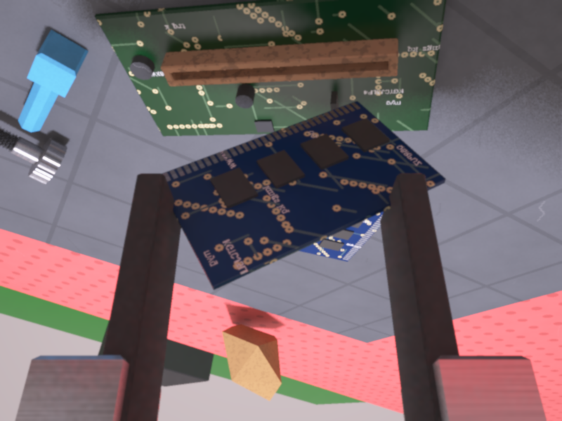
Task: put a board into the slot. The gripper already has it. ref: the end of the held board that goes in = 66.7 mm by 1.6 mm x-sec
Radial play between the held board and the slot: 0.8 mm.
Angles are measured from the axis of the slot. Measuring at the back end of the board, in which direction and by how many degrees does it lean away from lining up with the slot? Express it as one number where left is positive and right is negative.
-33°

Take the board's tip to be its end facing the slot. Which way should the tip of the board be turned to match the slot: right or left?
Right

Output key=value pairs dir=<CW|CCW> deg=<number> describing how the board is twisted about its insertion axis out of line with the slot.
dir=CW deg=9

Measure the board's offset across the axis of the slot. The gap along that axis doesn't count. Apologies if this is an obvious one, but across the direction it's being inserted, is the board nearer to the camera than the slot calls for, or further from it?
further

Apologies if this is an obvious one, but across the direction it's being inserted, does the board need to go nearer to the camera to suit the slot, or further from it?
nearer

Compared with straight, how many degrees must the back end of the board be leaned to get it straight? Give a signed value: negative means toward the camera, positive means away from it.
+18°
